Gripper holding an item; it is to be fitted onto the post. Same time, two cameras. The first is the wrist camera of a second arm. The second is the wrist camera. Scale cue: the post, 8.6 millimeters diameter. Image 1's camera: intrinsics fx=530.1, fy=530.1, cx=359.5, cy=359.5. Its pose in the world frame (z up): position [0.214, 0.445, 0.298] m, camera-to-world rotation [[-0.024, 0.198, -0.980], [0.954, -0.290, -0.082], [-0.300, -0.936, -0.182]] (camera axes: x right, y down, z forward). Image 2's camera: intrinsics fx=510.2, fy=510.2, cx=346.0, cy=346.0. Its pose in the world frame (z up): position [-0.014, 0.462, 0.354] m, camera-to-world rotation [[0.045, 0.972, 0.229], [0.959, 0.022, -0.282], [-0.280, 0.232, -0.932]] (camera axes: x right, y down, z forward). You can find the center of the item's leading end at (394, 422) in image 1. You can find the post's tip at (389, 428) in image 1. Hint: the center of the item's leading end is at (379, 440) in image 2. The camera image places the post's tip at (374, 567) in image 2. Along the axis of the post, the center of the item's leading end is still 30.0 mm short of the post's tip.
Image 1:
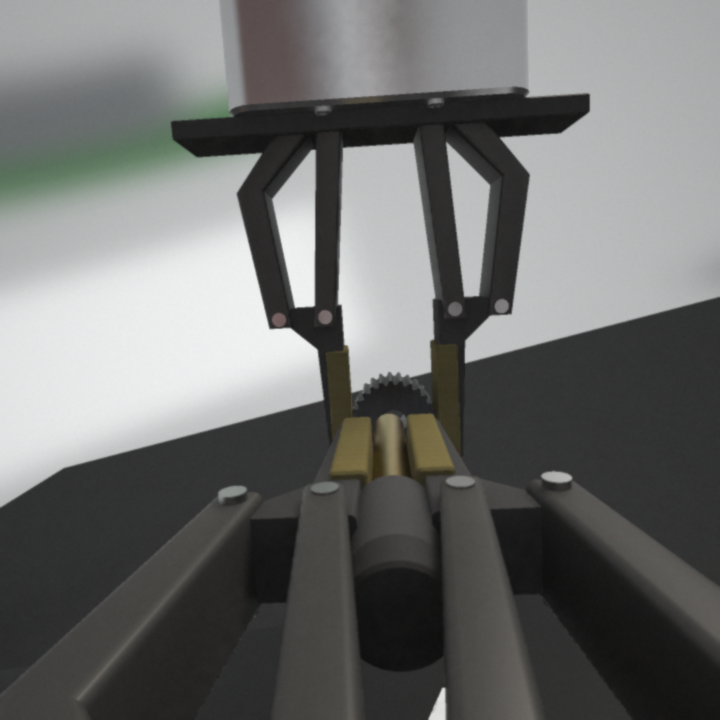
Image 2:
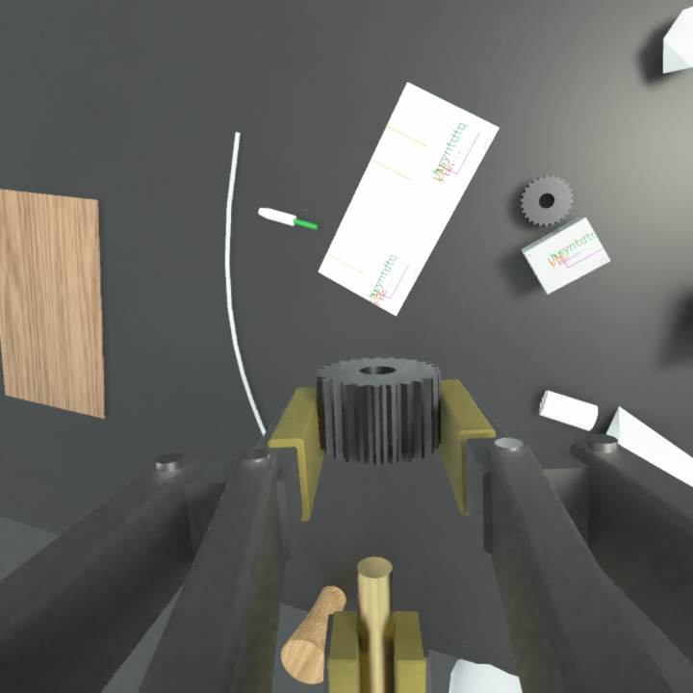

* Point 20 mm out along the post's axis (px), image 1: (388, 411)
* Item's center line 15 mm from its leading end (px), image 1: (392, 411)
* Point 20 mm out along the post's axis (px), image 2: (372, 490)
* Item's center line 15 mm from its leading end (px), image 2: (377, 381)
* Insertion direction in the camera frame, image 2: [0.03, 0.98, 0.18]
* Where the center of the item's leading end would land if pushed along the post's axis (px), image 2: (381, 551)
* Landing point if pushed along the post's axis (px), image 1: (396, 449)
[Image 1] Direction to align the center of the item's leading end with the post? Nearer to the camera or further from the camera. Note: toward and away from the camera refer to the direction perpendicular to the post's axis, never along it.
Nearer
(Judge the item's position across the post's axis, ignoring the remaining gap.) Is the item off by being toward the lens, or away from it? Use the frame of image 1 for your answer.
Away from the lens, 7 mm.
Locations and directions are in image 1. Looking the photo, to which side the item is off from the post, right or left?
Right
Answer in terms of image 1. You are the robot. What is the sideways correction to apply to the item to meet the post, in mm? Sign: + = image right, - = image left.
-2 mm
